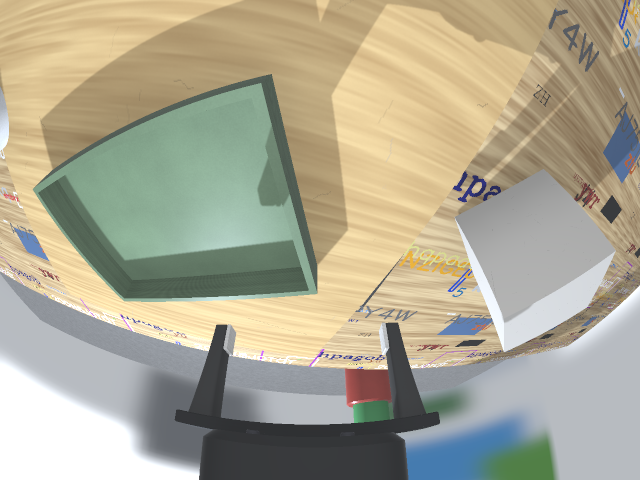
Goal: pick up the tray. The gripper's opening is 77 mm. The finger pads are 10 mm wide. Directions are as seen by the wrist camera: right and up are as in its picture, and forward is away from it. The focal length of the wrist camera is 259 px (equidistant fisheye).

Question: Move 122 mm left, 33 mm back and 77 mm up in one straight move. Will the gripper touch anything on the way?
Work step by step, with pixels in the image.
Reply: Path of the gripper's tip: (305, 329) to (79, 181)
Height above the table: 41 mm to 10 mm
After 125 mm, a finger hits the tray at (56, 221).
Answer: Yes

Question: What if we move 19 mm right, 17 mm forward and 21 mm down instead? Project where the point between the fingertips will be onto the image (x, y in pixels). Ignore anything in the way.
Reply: (340, 351)

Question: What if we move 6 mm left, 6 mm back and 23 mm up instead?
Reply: (292, 287)

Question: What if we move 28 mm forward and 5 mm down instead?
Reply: (308, 322)

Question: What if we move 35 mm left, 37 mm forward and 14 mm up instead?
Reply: (254, 288)
